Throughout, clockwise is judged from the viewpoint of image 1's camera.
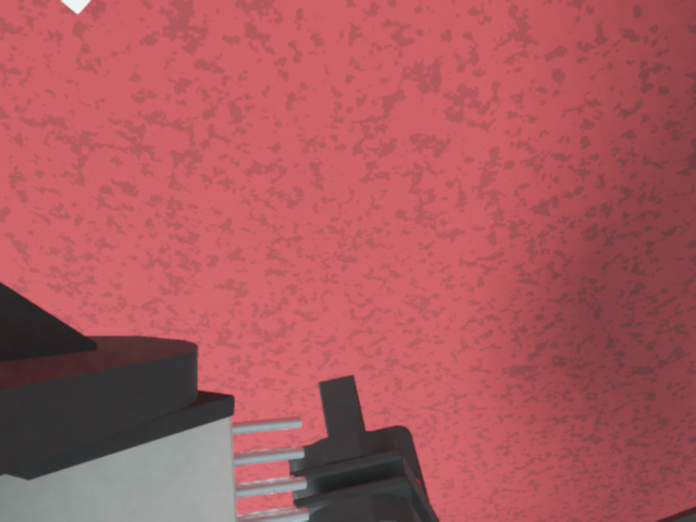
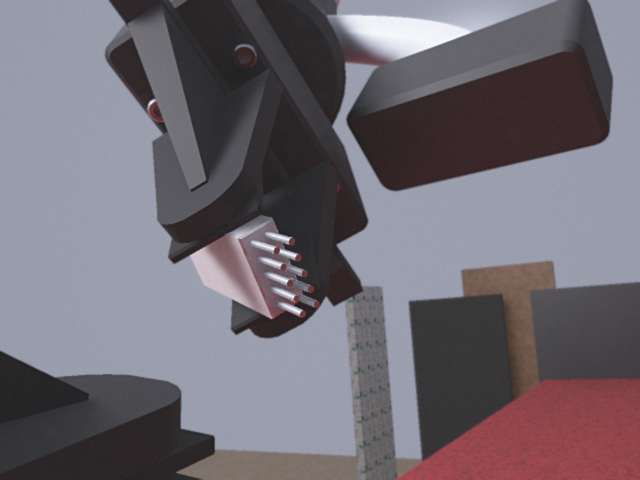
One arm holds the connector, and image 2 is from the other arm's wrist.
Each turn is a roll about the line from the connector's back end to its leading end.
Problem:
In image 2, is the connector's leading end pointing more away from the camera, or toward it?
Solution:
Toward
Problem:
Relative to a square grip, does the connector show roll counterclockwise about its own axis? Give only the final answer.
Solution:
Yes
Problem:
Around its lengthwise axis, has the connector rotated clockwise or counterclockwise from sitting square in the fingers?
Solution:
Counterclockwise
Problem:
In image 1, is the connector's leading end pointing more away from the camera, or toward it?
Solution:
Away
